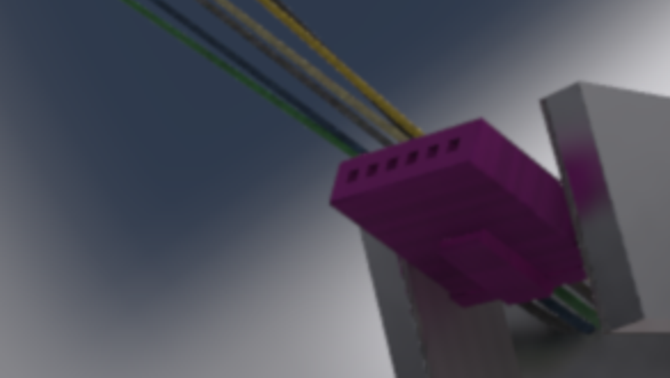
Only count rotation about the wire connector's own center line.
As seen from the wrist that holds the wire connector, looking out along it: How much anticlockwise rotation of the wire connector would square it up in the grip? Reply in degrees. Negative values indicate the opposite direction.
-9.2
